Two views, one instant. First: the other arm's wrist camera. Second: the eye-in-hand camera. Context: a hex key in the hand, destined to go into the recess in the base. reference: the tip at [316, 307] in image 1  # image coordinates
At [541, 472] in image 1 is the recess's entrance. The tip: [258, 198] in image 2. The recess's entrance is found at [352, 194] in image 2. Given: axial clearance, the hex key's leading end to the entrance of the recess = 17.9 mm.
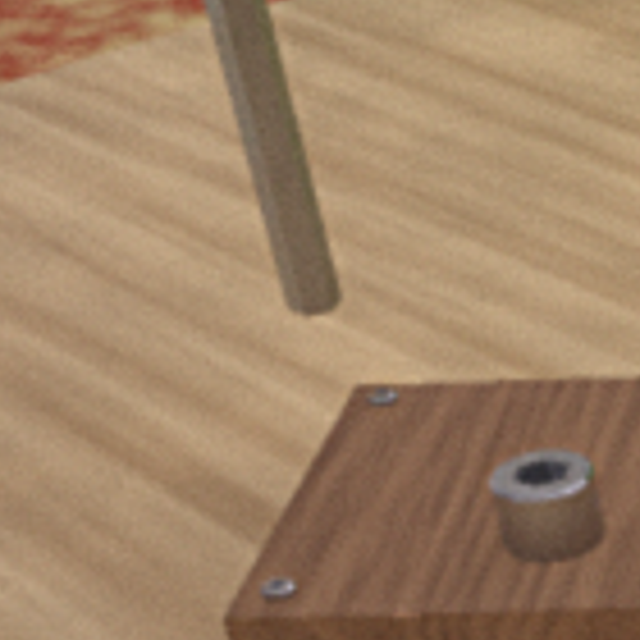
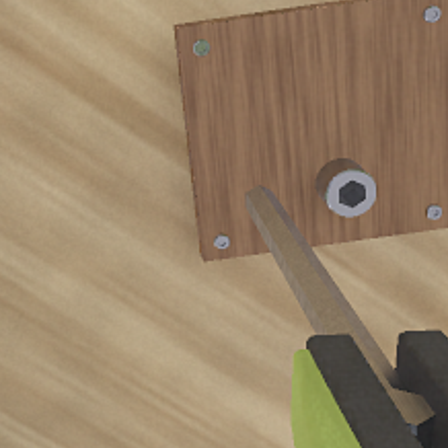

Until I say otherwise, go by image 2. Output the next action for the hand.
Twist the hex key 6° anticlockwise, as seen from its rear end. Shift the hex key 27.7 mm to the right and 6.1 mm toward the bottom of the picture. Then guide it straight in.
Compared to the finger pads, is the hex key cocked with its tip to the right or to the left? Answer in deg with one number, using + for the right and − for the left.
0
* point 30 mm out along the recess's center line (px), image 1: [492, 236]
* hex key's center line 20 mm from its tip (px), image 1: [273, 144]
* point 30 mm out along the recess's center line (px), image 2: [403, 246]
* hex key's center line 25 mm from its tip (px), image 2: [289, 247]
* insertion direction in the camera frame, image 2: [-0.02, -0.29, 0.96]
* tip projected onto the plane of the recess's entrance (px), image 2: [241, 171]
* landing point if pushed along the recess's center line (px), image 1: [351, 441]
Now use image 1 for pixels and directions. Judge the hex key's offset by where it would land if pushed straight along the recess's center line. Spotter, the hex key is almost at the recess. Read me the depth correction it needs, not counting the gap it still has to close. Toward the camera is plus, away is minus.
+18.0 mm
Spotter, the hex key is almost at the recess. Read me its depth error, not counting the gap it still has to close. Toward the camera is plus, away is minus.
-18.0 mm
